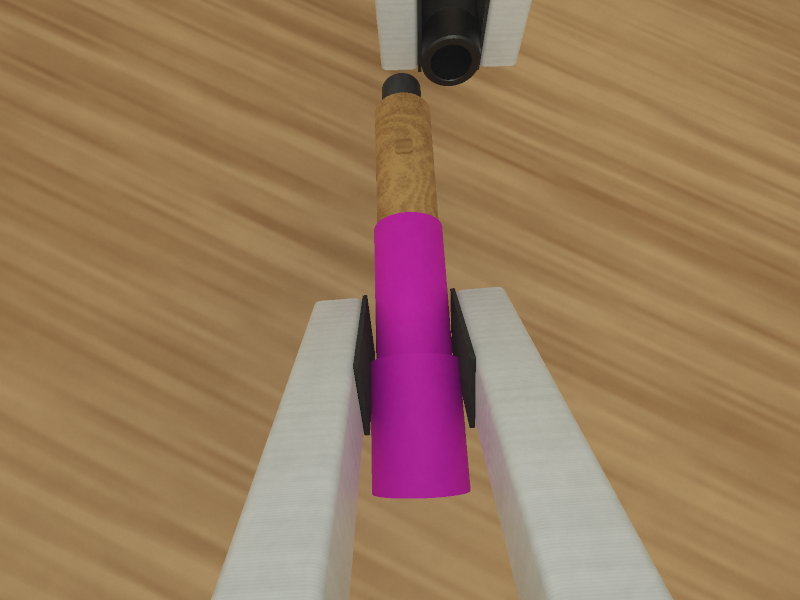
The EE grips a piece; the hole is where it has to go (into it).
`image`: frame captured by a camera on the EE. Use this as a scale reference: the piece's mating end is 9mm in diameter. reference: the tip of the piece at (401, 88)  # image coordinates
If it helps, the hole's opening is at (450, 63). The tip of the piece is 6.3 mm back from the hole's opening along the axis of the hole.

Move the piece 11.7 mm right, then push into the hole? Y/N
No. Swing the piece's tail end 3 deg left, pivoting on its tip. Then make that move, and guide it straight in.
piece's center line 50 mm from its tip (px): (411, 289)
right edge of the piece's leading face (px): (419, 87)
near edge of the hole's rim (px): (451, 45)
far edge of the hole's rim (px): (450, 80)
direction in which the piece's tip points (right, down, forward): [-0.04, -0.94, 0.33]
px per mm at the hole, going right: 4.3
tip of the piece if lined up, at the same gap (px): (451, 84)
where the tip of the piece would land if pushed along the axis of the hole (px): (401, 67)
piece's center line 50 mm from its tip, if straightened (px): (399, 292)
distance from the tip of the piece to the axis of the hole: 11.7 mm
